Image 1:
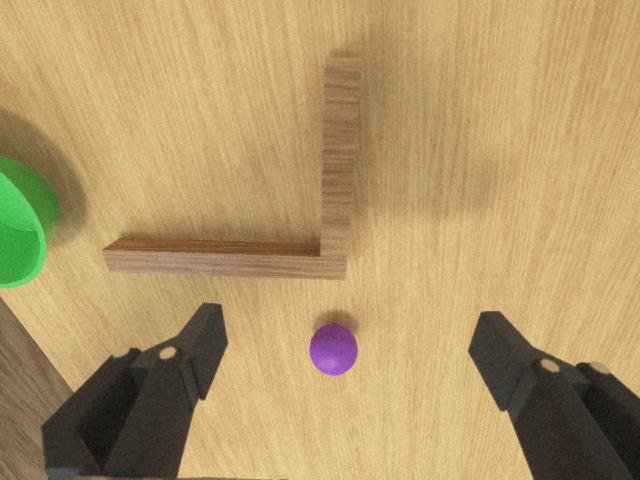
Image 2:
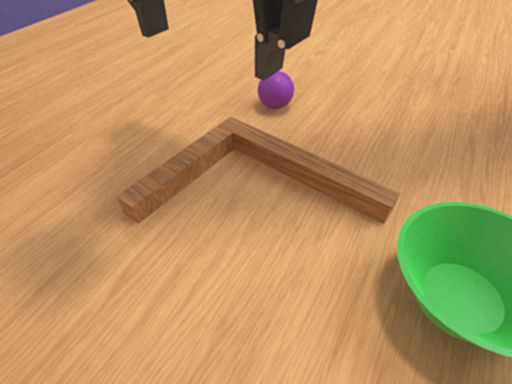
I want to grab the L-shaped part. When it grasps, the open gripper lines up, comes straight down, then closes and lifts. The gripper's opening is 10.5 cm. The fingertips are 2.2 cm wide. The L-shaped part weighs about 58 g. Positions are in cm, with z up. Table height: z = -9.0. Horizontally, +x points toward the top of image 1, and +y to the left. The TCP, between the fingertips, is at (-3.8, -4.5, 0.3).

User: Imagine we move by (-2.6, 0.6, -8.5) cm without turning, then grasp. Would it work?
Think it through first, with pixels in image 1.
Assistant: Open fingertips: (260, 267) and (404, 271)
Their height above the table: 0.7 cm
Way in: a finger hits the L-shaped part at (255, 264).
Answer: No

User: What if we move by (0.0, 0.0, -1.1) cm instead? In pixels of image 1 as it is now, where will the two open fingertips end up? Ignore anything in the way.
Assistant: (232, 307) and (462, 314)

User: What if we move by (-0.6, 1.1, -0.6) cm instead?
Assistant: (206, 323) and (438, 330)

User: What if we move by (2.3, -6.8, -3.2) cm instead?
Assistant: (378, 244) and (599, 250)

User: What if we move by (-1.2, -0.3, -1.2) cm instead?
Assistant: (242, 324) and (462, 331)
